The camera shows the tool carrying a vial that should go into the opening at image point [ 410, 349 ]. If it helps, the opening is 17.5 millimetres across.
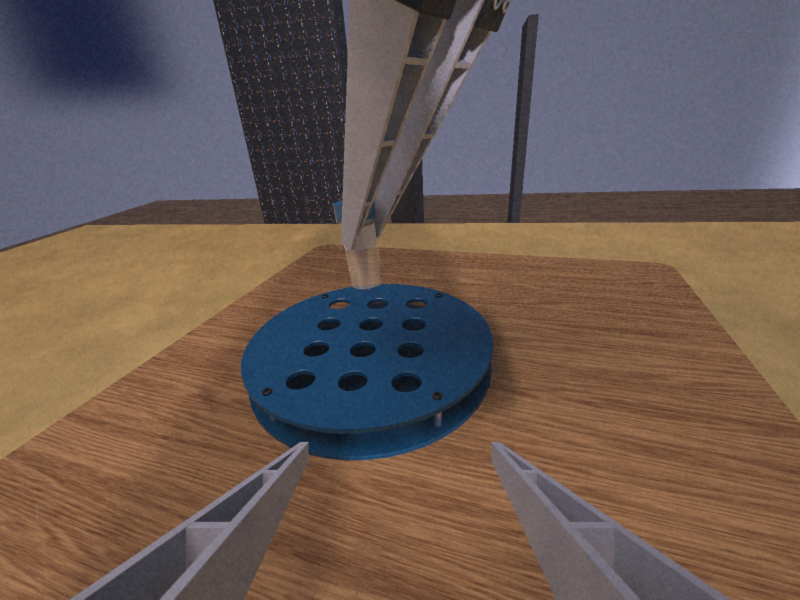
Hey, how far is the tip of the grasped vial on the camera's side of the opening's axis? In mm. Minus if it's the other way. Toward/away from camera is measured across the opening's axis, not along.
18
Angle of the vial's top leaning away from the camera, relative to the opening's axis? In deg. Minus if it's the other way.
5
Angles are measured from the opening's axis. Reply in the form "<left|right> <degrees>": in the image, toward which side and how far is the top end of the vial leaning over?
left 4
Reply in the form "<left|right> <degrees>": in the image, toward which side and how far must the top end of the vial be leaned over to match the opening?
right 4
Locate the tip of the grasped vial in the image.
[367, 284]
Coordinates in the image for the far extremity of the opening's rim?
[409, 341]
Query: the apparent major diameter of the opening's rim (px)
27 px
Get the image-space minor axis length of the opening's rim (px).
15 px
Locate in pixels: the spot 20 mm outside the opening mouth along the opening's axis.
[409, 323]
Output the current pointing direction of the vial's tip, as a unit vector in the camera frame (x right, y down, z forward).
[0.13, 0.92, 0.38]
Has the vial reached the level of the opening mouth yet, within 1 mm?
no
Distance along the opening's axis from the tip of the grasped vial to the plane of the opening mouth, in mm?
57 mm
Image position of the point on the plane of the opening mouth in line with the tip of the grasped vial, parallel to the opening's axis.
[377, 369]
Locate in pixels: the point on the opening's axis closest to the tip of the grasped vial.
[406, 268]
